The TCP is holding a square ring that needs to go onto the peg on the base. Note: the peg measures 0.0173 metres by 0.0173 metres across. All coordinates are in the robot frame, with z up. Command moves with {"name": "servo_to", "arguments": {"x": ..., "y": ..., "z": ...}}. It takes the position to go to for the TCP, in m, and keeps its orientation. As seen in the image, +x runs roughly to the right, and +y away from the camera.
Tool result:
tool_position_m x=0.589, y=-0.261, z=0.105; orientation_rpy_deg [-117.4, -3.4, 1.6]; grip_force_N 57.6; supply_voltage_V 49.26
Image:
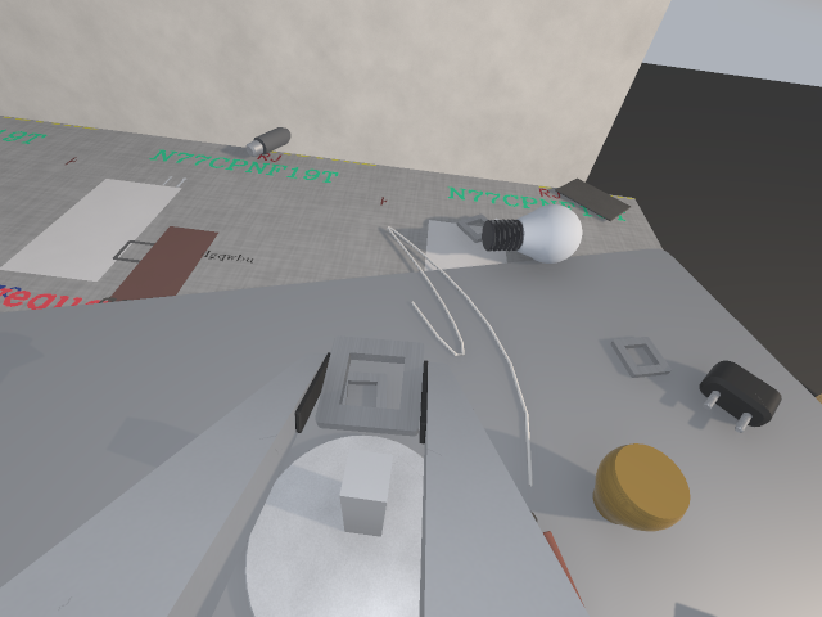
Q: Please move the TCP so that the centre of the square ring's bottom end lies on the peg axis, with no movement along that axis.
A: {"name": "servo_to", "arguments": {"x": 0.589, "y": -0.273, "z": 0.105}}

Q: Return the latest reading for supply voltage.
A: 49.26 V
